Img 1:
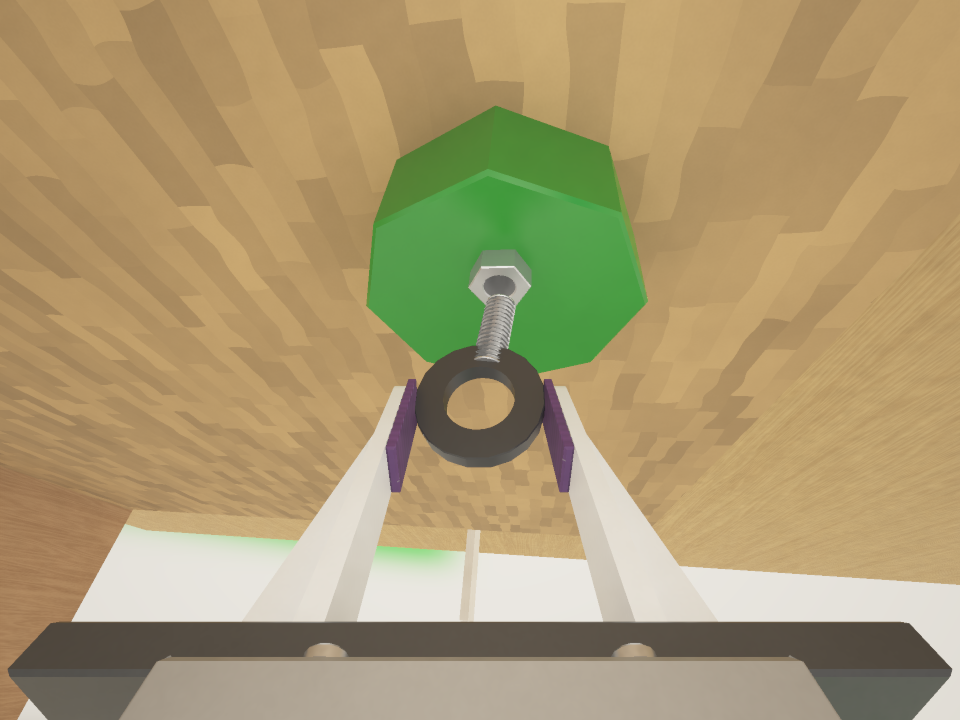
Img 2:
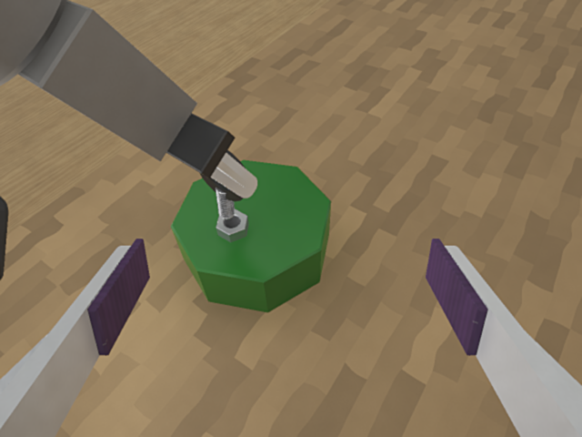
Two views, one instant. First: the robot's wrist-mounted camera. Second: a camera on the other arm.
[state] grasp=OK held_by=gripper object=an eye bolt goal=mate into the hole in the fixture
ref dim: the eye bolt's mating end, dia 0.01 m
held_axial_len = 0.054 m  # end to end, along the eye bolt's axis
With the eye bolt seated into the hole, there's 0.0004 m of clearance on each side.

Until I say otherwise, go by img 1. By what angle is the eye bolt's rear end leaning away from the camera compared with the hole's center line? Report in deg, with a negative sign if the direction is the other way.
1
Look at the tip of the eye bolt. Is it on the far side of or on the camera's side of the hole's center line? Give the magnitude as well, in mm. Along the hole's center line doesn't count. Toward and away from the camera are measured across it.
camera's side, 2 mm
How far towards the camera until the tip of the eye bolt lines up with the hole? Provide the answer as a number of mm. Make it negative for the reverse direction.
-2
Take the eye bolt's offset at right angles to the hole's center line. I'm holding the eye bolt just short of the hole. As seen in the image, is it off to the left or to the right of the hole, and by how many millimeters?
To the right, 1 mm
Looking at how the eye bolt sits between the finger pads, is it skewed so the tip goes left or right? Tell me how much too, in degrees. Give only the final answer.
right, 11 degrees
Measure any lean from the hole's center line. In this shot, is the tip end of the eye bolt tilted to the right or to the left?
It's tilted to the right.
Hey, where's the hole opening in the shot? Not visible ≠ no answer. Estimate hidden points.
(499, 287)
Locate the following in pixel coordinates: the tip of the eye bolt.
(501, 304)
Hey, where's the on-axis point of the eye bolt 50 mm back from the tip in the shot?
(470, 447)
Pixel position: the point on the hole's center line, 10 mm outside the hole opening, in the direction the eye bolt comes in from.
(497, 309)
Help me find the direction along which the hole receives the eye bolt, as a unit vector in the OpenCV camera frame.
[0.08, -0.82, 0.57]
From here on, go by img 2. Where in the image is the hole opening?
(231, 221)
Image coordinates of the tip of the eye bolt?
(226, 213)
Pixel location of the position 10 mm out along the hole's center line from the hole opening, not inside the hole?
(229, 211)
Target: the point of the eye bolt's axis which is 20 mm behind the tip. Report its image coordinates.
(224, 192)
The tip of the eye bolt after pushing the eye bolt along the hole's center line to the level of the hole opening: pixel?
(228, 222)
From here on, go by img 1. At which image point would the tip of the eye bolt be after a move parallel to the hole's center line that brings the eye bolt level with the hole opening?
(502, 284)
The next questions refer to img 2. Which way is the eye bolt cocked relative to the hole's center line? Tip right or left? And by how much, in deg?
left, 4 degrees
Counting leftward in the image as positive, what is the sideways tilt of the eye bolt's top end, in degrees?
-4°
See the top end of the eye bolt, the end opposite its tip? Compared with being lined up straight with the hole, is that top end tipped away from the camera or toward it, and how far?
Toward the camera, 5 degrees.
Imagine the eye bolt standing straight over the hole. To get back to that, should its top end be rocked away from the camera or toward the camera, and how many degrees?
Away from the camera, 5 degrees.
